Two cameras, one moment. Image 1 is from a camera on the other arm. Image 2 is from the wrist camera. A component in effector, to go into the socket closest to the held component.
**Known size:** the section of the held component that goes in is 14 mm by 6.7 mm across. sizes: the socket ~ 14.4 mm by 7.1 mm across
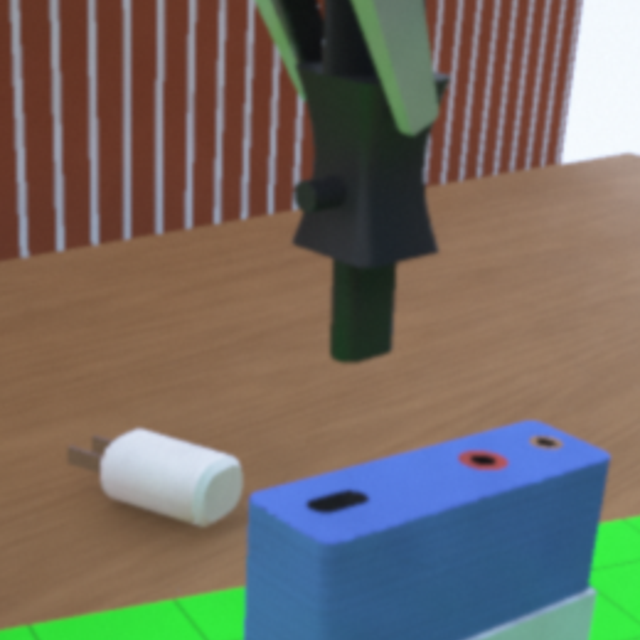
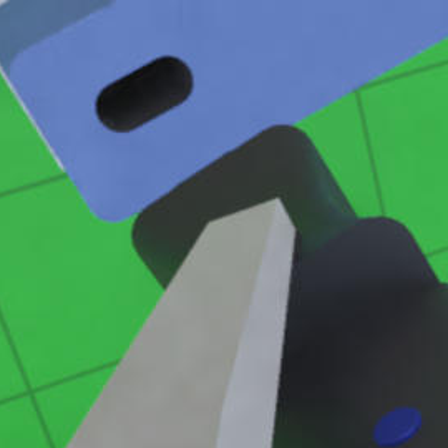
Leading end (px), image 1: (361, 353)
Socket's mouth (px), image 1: (337, 501)
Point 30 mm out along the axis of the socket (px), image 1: (348, 360)
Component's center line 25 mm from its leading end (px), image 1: (366, 222)
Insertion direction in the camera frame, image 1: [-0.11, 0.89, 0.43]
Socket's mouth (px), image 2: (144, 94)
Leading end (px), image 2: (216, 190)
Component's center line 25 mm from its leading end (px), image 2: (269, 261)
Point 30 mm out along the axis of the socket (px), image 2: (198, 148)
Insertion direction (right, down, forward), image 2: [-0.42, -0.40, 0.81]
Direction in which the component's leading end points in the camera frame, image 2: [-0.39, -0.42, 0.82]
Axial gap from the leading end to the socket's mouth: 32.9 mm
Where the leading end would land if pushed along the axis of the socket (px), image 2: (156, 125)
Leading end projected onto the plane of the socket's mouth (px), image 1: (349, 510)

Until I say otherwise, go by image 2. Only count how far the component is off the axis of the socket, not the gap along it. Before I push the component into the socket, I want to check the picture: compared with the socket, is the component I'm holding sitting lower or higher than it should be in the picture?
lower

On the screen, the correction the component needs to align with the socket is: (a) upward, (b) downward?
(a) upward

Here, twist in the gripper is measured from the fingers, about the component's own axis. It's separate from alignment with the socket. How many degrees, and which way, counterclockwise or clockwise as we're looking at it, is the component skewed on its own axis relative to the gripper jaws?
4.6 degrees counterclockwise

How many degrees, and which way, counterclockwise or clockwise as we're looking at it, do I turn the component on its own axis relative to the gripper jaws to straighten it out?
4.6 degrees clockwise

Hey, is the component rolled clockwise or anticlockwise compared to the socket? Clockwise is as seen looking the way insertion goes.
Anticlockwise

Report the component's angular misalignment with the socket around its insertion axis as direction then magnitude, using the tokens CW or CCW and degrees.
CCW 4.6

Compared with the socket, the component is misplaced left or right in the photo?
Right

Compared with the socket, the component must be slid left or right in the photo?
Left

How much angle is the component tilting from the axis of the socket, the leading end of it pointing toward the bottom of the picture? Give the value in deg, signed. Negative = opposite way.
-0.9

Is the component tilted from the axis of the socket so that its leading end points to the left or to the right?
Right
